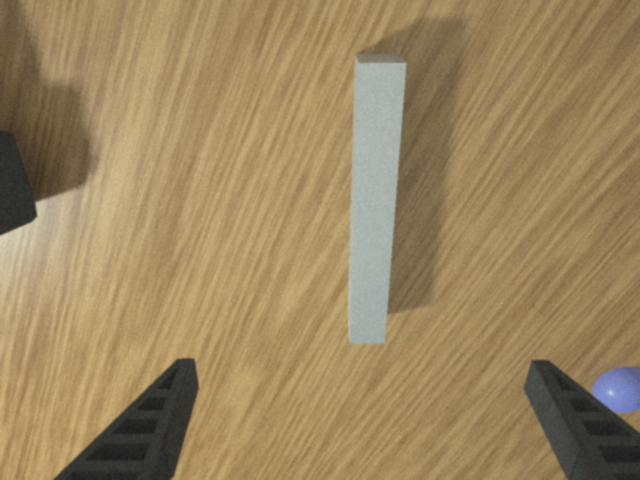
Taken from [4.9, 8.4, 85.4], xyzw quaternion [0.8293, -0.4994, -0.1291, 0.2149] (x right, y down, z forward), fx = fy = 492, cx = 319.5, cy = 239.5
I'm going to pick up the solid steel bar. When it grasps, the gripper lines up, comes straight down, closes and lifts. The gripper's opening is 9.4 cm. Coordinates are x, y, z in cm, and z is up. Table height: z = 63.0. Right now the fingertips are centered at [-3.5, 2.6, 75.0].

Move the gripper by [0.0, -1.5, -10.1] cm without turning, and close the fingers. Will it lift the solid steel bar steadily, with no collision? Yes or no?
Yes

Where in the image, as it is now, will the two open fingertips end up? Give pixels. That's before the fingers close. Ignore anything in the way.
[274, 228] and [473, 230]
